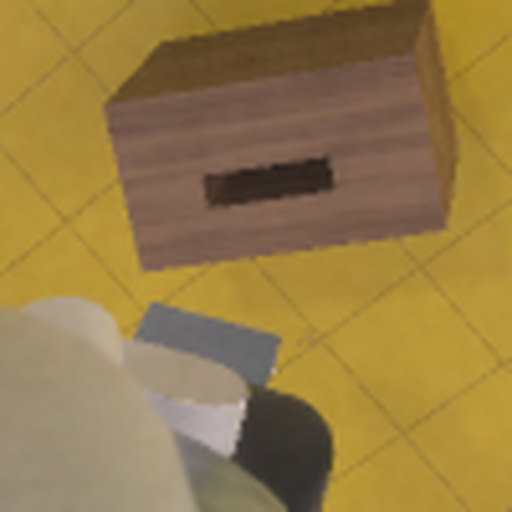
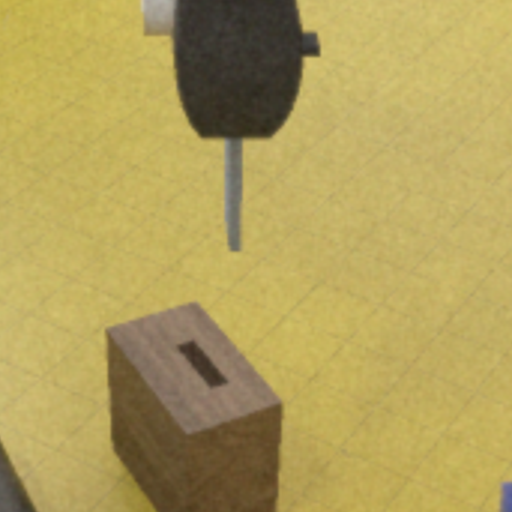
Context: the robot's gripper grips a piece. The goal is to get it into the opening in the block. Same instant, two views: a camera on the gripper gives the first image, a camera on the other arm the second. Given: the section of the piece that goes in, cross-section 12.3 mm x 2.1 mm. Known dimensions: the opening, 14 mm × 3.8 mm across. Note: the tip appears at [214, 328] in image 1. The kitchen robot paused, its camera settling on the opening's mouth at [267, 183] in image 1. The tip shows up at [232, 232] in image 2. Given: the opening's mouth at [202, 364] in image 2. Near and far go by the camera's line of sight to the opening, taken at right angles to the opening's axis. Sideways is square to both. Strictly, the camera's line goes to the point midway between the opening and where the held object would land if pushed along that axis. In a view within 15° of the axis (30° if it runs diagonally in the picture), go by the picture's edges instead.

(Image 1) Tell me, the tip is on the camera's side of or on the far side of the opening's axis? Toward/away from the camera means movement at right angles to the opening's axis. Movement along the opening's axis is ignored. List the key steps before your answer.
Image 1: tip at [214, 328], opening at [267, 183]
Image 2: tip at [232, 232], opening at [202, 364]
Let g be the gap along the axis, d the offset away from image 1's camera, and s the offset to the right in image 1
s ≈ 1.4 mm
In image 1 it looks 14.1 mm out along the axis: 0.33 g + 0.94 d - 0.01 s = 14.1
In image 2 it looks 22.7 mm out along the axis: 0.77 g - 0.09 d + 0.63 s = 22.7
Solving: g = 28.9 mm, d = 4.9 mm
=> Far side
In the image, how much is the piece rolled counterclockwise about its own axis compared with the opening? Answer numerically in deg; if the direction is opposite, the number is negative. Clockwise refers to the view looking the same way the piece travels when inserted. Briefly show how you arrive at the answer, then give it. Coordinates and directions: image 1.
Across its tip, its midline runs from [153, 311] to [276, 345]
Matched to the opening, that would run from [153, 336] to [276, 319]
So it's rolled about 24° clockwise
=> -24
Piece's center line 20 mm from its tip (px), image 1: [177, 420]
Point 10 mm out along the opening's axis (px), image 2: [202, 321]
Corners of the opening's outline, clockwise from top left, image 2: [175, 345], [193, 340], [229, 383], [211, 389]
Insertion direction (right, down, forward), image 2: [-0.08, 0.73, 0.68]
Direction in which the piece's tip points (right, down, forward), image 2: [-0.07, 0.74, 0.67]
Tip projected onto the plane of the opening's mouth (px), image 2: [229, 362]
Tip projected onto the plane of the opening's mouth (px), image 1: [261, 227]
